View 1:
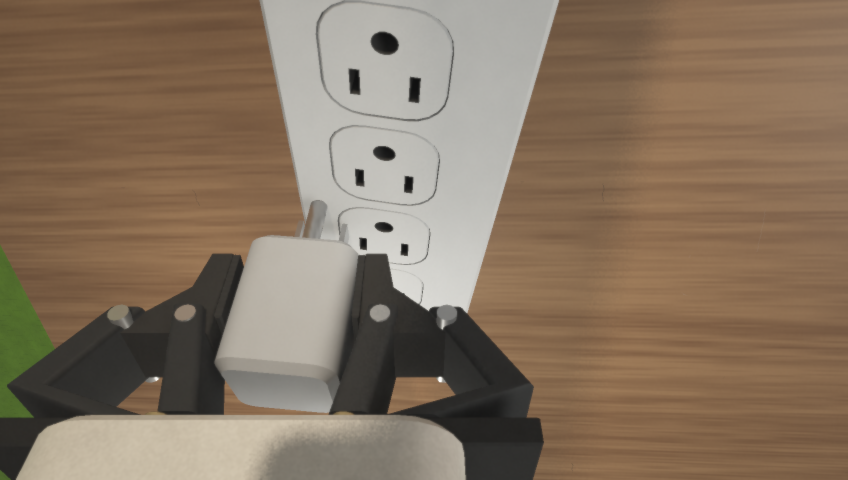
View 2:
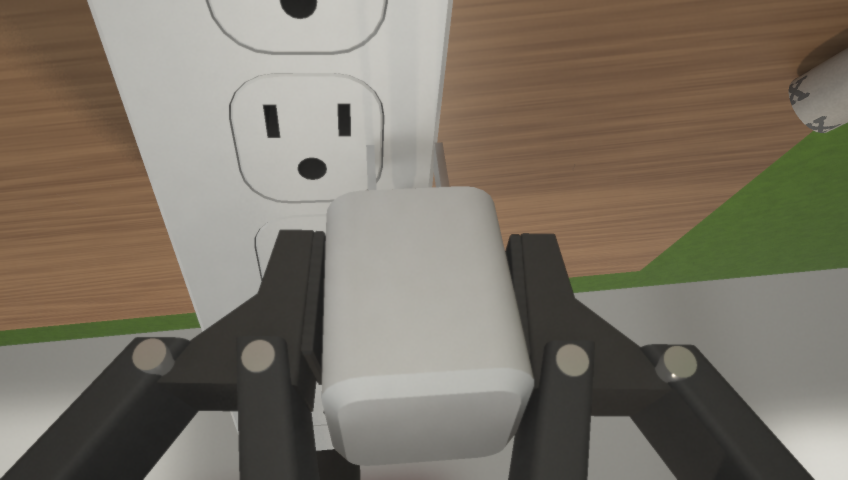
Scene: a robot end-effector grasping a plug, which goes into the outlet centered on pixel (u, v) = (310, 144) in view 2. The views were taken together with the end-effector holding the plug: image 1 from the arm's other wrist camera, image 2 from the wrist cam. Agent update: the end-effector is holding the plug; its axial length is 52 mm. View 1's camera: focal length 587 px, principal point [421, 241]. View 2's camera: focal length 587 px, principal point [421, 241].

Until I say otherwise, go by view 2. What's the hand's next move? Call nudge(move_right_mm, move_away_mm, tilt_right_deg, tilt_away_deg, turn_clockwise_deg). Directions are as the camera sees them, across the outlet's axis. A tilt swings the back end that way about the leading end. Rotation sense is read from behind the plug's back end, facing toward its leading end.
nudge(-17.3, -8.5, 2, -3, 3)
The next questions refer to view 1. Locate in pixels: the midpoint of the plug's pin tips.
[322, 217]
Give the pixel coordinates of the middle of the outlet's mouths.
[383, 238]
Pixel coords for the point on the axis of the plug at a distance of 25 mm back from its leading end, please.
[304, 292]
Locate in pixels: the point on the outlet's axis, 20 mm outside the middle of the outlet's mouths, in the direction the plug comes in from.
[372, 298]
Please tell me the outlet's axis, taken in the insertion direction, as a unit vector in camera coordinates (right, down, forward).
[0.13, -0.84, 0.53]
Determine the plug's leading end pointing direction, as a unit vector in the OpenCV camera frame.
[0.09, -0.82, 0.57]
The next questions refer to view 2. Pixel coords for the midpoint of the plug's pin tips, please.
[404, 174]
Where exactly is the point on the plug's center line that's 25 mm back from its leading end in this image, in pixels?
[413, 276]
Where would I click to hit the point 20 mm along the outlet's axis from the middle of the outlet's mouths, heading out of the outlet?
[310, 220]
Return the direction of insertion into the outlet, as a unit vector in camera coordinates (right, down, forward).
[-0.13, -0.73, 0.67]
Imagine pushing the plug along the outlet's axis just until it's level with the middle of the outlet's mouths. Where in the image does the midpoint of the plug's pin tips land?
[404, 172]
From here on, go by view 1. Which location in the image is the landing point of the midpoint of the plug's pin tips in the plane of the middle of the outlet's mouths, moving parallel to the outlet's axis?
[322, 215]
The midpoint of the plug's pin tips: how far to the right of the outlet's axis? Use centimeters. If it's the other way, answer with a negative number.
-1.87
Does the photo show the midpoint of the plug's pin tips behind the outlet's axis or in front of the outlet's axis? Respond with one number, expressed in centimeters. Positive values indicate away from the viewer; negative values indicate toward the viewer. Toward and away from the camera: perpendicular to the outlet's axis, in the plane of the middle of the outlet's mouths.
-0.45
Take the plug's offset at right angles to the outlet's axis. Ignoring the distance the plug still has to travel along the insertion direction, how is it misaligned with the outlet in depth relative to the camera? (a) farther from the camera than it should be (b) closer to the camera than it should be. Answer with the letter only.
b
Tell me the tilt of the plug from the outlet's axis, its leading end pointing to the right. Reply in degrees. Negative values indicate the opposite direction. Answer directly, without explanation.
-2
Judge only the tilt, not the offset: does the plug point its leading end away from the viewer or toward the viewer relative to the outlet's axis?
away
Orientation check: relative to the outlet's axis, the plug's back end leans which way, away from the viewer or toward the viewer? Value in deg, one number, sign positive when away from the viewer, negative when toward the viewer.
-3
